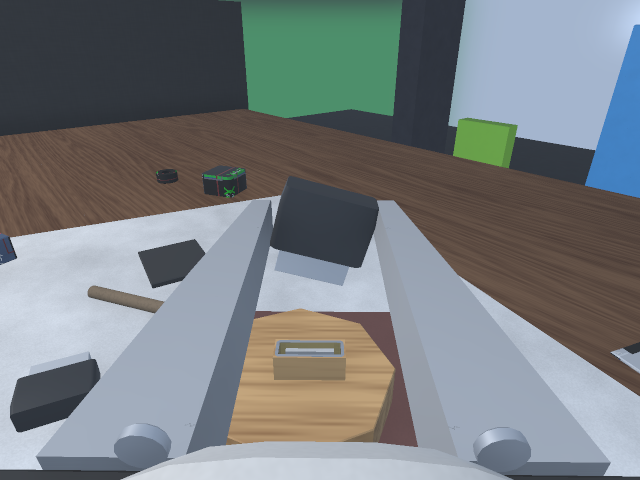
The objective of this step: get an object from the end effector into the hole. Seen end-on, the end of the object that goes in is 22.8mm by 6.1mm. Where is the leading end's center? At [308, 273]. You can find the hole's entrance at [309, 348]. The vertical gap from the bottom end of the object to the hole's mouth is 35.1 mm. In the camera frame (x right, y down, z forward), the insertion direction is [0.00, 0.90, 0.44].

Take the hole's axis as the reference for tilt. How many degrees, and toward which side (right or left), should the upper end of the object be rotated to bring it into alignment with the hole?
15° to the left
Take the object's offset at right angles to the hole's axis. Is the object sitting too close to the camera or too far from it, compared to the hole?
Too close
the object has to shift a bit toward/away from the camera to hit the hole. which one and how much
away, 4 mm
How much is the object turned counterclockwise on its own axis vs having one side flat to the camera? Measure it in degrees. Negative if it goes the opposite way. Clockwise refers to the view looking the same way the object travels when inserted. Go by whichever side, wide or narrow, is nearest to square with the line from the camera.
+7
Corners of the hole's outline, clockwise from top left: [279, 342], [340, 342], [341, 354], [278, 354]
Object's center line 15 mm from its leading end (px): [320, 234]
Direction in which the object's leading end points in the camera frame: [-0.26, 0.86, 0.44]
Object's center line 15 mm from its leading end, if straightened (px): [308, 232]
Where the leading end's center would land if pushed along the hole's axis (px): [309, 355]
